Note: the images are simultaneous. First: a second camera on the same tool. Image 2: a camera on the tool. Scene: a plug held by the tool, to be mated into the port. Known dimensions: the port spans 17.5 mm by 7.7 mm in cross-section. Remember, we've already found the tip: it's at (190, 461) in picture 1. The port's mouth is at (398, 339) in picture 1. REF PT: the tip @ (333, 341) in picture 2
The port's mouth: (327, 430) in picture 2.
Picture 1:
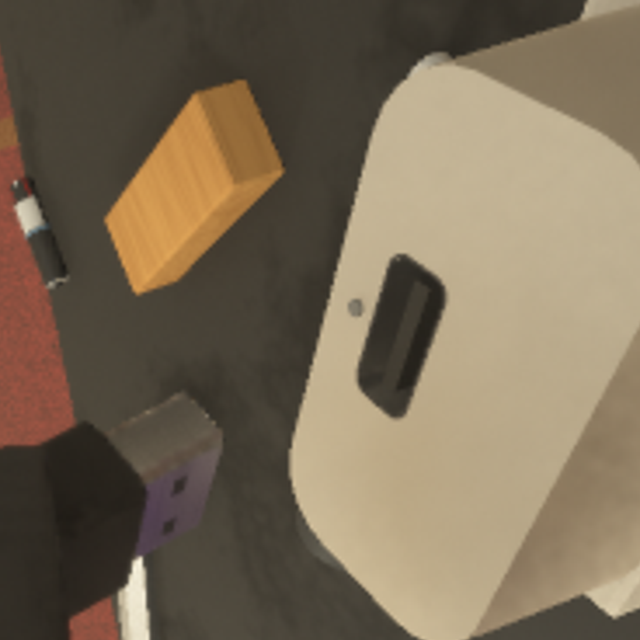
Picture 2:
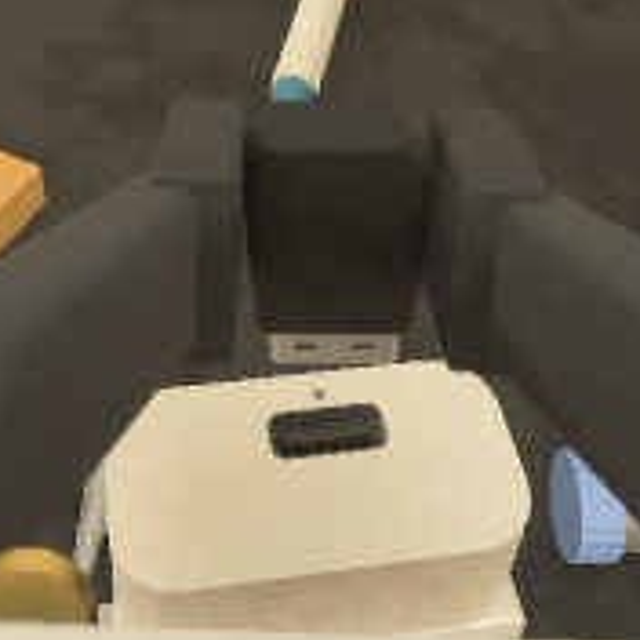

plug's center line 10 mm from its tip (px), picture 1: (107, 507)
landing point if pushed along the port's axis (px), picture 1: (424, 379)
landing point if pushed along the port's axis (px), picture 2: (321, 459)
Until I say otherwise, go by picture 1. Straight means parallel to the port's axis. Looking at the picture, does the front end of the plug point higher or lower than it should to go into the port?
higher
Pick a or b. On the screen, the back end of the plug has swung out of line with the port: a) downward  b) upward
a
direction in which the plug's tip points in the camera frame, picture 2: [0.03, 0.69, 0.73]
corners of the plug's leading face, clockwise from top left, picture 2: (271, 319), (394, 319), (397, 364), (270, 365)
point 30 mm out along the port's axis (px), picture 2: (341, 300)
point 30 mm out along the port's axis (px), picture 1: (145, 427)
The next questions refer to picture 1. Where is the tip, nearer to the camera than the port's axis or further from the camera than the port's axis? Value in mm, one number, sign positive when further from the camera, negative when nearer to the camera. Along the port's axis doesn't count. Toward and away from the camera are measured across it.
-2
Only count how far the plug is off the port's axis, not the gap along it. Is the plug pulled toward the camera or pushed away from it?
pulled
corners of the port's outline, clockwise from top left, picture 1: (395, 250), (449, 288), (400, 423), (355, 383)
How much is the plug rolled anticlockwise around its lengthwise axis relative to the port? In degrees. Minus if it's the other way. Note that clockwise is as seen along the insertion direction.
-10
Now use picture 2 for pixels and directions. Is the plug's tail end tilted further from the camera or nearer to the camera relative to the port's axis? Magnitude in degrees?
nearer, 8 degrees
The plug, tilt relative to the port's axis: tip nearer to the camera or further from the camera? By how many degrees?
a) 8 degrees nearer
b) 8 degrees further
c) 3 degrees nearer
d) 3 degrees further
b
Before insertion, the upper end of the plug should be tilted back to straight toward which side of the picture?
Right
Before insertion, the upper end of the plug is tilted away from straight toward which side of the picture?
Left
